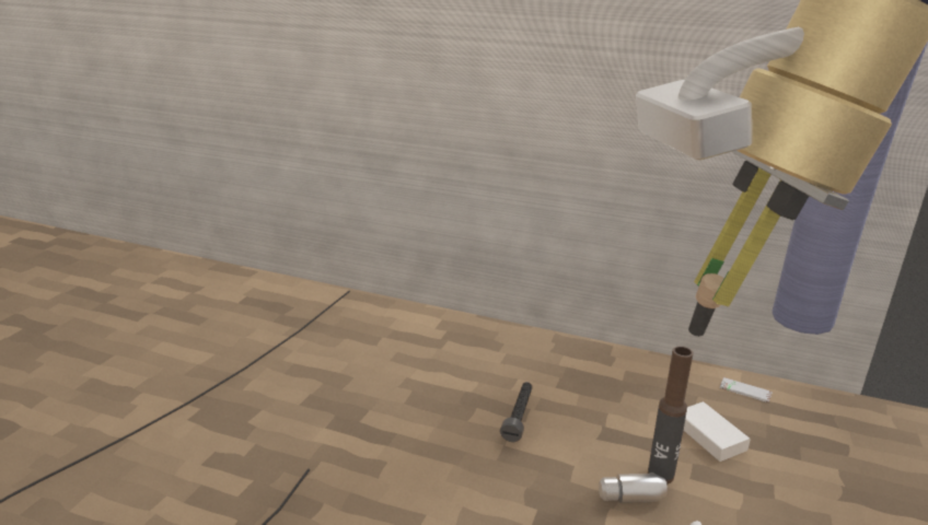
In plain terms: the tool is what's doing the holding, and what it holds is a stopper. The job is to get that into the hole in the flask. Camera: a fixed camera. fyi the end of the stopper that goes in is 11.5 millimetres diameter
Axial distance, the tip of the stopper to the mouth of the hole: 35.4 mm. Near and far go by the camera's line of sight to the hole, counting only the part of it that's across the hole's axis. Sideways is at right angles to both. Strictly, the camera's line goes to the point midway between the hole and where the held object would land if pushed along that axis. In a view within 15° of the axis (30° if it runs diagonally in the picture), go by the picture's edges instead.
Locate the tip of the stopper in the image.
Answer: [696, 330]

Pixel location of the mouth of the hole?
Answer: [682, 351]

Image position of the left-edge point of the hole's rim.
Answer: [674, 349]

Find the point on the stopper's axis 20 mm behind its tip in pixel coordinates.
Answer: [705, 308]

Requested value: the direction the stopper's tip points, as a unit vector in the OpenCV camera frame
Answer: [-0.05, 0.75, 0.66]

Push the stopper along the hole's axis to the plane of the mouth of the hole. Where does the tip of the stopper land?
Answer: [688, 375]

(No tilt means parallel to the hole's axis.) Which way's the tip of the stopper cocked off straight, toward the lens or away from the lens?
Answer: Away

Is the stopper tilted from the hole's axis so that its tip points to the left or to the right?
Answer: Left

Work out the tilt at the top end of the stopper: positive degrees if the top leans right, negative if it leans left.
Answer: +8°

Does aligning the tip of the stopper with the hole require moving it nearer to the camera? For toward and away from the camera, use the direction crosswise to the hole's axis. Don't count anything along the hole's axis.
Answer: No

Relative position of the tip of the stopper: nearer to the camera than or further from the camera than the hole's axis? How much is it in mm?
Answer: 29 mm nearer
